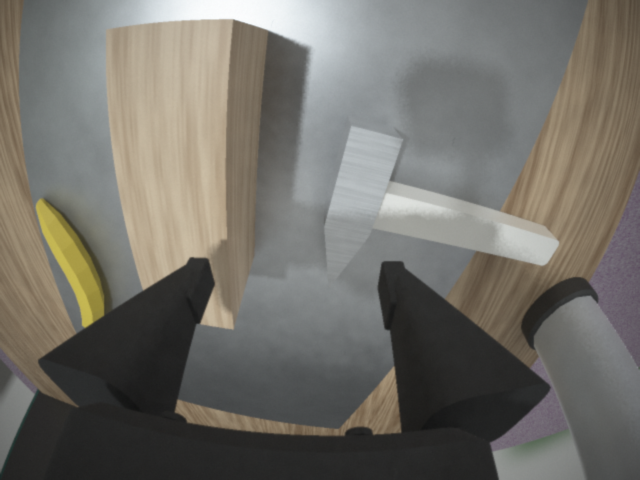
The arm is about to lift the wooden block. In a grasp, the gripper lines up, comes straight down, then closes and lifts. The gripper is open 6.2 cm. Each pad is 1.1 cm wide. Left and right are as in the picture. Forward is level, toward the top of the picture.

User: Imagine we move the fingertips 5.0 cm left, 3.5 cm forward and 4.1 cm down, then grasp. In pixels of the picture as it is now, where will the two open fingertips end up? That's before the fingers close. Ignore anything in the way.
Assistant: (131, 154) and (253, 145)

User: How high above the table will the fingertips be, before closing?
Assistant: 4.5 cm

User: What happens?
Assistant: It's held firmly, and lifts cleanly.

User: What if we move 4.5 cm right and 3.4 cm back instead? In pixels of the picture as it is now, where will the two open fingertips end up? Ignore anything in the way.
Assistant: (330, 333) and (463, 328)

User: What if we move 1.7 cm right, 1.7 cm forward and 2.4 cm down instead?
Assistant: (263, 199) and (416, 202)

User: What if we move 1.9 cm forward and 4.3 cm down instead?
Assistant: (232, 179) and (369, 180)

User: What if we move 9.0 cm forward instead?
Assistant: (170, 11) and (404, 1)

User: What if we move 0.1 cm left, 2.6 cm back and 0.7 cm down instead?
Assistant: (227, 304) and (367, 308)

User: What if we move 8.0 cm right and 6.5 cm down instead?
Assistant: (394, 195) and (493, 200)

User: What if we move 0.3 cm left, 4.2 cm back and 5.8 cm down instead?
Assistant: (248, 262) and (352, 264)

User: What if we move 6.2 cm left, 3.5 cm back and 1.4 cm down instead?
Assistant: (130, 300) and (237, 309)
